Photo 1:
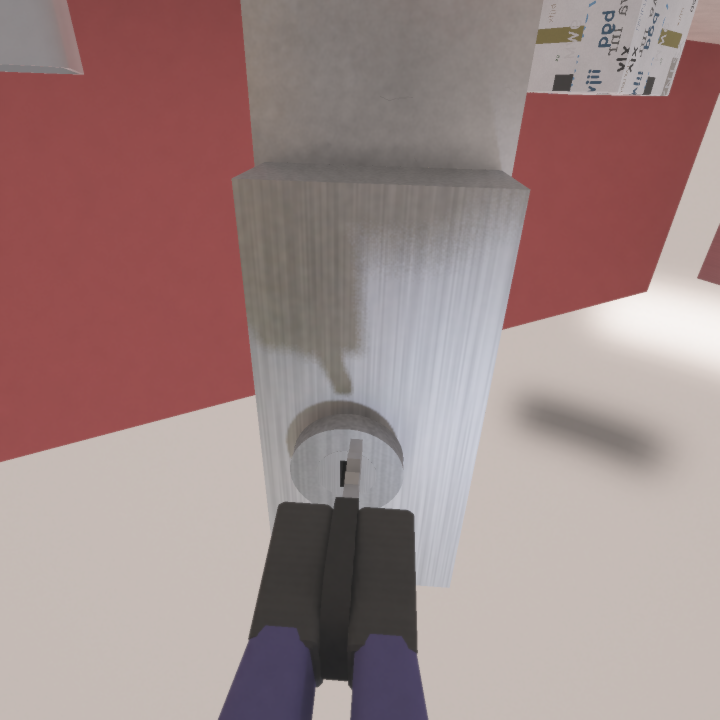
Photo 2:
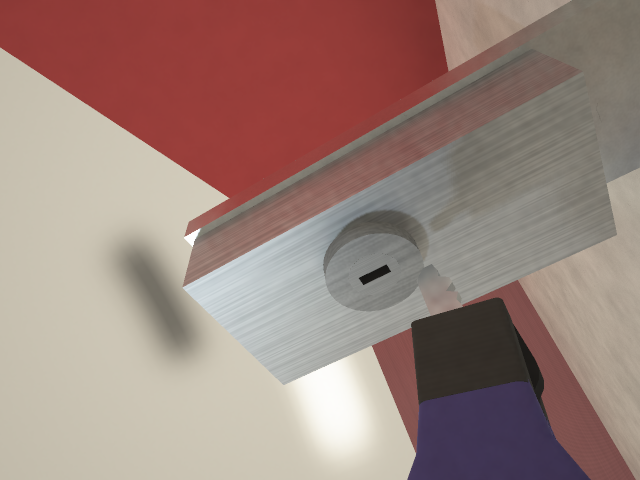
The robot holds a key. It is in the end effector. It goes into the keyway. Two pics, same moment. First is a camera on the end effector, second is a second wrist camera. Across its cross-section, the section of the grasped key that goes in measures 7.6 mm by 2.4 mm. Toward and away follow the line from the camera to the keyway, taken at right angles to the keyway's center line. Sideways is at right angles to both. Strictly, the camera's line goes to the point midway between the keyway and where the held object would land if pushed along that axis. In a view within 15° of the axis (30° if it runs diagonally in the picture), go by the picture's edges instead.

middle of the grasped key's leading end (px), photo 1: (356, 443)
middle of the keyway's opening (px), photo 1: (346, 474)
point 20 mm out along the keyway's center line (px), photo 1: (336, 550)
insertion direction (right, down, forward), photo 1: [0.06, -0.50, 0.86]
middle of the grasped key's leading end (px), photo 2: (429, 269)
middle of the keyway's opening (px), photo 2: (374, 274)
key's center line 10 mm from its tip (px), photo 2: (441, 296)
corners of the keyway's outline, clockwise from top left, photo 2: (358, 277), (386, 264), (391, 271), (363, 285)
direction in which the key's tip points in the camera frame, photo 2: [-0.09, -0.56, 0.82]
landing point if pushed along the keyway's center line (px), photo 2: (424, 258)
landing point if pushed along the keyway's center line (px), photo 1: (358, 429)
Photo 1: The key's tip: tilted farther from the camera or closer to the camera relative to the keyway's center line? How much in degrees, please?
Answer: 0°
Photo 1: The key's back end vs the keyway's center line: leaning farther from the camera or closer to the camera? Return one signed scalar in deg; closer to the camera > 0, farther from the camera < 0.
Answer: 0
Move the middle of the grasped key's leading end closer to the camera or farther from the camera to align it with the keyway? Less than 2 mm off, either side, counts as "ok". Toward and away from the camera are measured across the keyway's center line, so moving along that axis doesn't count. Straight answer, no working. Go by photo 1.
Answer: farther
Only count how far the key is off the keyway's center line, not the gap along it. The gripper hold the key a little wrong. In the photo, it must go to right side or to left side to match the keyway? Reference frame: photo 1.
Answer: Left side
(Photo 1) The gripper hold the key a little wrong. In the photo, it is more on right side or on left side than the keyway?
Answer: Right side
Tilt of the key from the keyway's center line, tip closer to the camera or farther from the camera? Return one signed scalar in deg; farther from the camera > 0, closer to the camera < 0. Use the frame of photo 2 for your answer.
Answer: 0
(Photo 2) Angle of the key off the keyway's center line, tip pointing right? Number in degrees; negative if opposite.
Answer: 0
